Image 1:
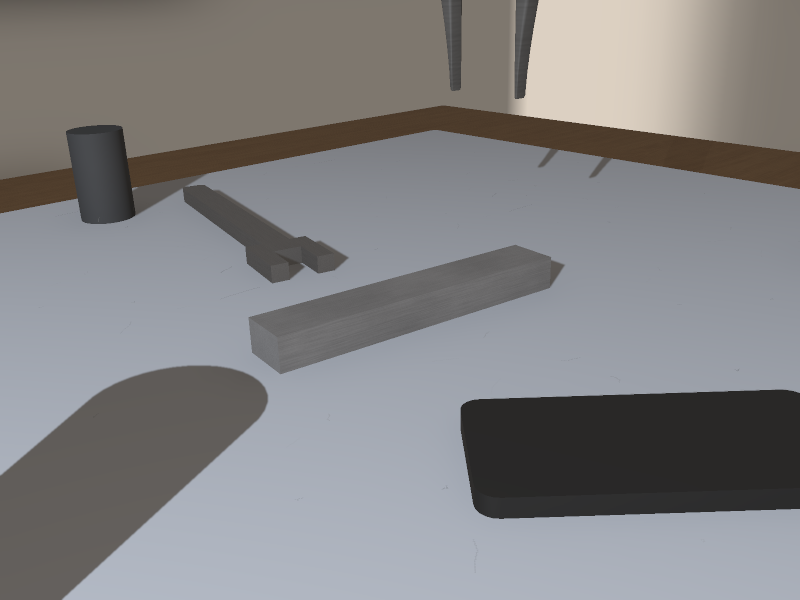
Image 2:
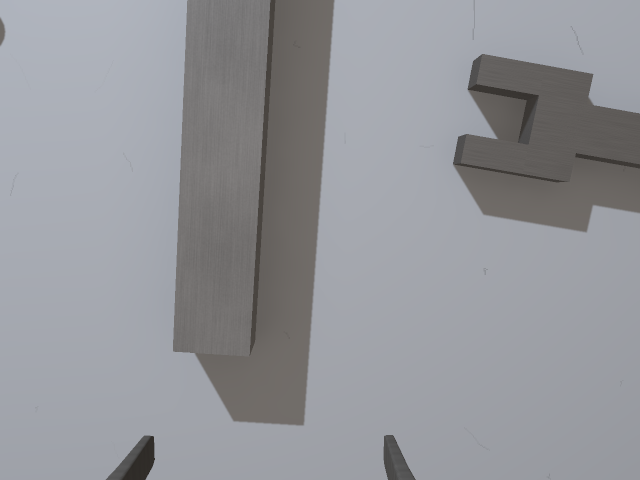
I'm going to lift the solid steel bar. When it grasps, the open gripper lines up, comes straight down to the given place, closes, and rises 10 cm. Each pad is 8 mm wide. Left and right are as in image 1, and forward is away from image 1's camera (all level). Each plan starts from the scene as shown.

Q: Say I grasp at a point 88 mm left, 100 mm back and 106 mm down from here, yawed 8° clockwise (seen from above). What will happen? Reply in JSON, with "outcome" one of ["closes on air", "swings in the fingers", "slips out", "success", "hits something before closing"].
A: {"outcome": "swings in the fingers"}

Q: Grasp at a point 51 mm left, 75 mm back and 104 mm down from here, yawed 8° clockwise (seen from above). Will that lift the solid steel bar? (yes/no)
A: yes

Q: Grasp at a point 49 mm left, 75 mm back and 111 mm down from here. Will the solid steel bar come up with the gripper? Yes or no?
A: Yes

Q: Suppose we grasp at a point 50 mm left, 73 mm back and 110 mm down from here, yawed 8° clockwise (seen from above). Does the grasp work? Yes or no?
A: Yes

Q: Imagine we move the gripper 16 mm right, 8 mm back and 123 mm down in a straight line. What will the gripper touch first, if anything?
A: The solid steel bar

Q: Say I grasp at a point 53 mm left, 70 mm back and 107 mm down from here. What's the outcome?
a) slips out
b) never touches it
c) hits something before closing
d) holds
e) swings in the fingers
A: d
